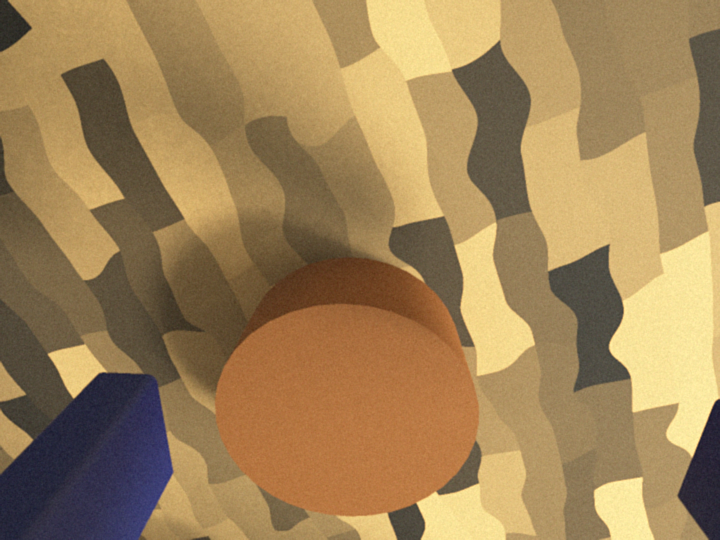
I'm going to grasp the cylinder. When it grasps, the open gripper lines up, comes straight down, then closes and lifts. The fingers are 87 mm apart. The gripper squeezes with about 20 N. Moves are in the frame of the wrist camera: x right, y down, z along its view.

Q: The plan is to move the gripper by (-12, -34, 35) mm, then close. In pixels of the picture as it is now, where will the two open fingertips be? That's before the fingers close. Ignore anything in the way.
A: (180, 239) and (537, 251)

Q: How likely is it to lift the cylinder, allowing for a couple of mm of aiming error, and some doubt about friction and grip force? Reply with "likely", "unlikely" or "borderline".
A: unlikely
